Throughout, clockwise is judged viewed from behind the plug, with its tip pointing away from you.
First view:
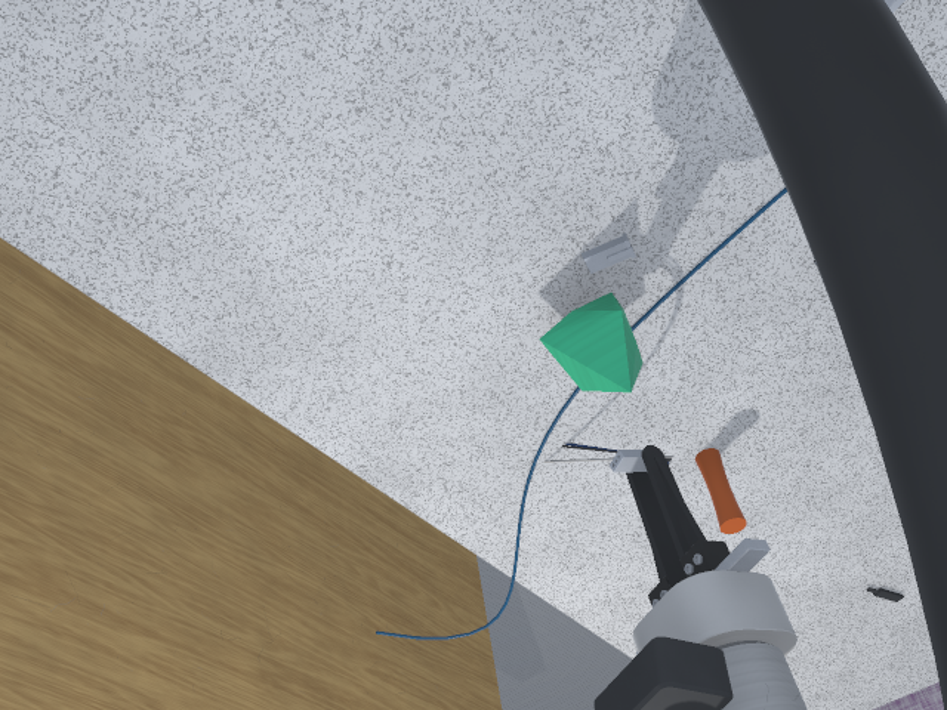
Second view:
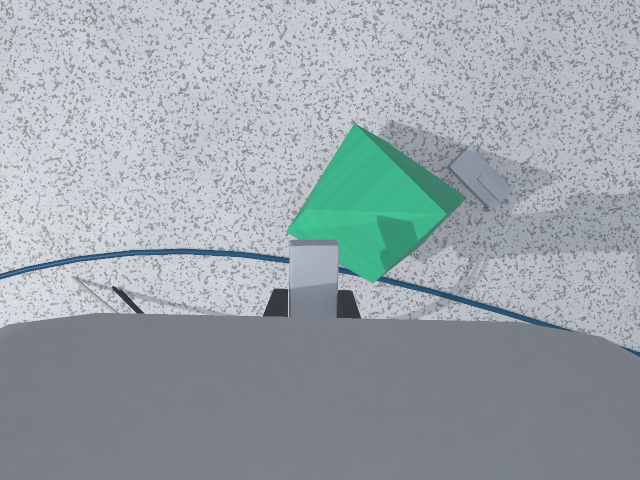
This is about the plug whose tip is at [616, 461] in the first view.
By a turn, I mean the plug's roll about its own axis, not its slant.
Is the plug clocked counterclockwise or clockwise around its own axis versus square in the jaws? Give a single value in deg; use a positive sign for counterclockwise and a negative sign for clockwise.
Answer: -6
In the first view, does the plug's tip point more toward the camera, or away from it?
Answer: toward
